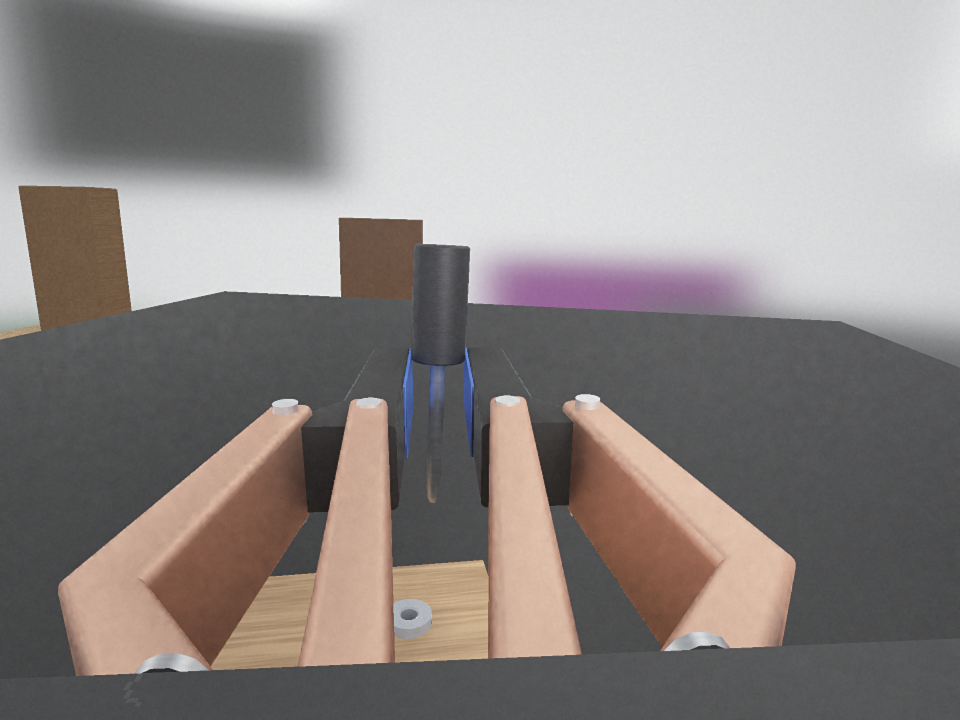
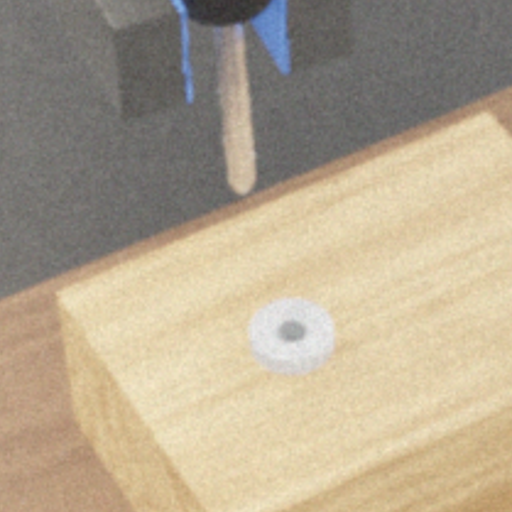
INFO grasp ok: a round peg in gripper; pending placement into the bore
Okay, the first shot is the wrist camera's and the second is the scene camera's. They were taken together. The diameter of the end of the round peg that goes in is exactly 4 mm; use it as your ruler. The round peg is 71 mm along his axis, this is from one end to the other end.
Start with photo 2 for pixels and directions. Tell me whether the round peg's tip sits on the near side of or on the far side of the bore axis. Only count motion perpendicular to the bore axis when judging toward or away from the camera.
near side

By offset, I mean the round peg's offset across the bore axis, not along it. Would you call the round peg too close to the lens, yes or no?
Yes

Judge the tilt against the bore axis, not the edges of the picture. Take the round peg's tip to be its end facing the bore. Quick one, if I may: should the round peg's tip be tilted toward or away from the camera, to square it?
Toward

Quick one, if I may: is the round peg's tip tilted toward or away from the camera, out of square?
Away
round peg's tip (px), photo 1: [432, 501]
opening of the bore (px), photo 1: [409, 613]
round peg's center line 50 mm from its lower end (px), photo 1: [439, 324]
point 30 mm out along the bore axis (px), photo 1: [408, 521]
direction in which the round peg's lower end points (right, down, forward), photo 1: [-0.05, 0.98, 0.21]
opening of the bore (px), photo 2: [291, 329]
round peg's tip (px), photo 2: [242, 187]
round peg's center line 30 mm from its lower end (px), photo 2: [229, 45]
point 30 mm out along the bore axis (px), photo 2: [283, 199]
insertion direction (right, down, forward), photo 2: [0.00, 0.68, 0.73]
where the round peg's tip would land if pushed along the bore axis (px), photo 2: [254, 345]
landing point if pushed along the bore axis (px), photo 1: [431, 611]
